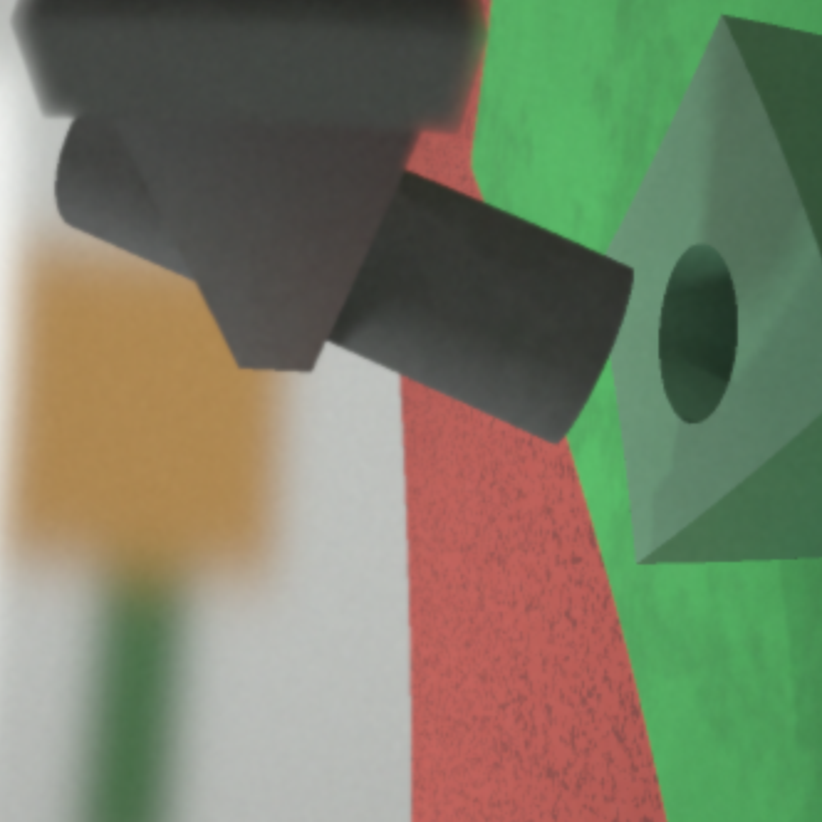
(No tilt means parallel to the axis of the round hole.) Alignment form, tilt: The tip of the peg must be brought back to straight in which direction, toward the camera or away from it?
The tip must be brought back 12° away from the camera.
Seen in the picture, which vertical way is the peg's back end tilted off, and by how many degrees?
Up, 21°
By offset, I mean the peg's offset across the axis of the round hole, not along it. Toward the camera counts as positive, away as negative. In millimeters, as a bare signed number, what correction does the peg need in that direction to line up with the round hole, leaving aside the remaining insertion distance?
-6.1
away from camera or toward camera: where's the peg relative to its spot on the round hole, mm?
toward camera, 6.1 mm
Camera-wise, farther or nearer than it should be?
Nearer
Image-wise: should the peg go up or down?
Up
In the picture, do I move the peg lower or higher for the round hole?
Move it higher in the picture.
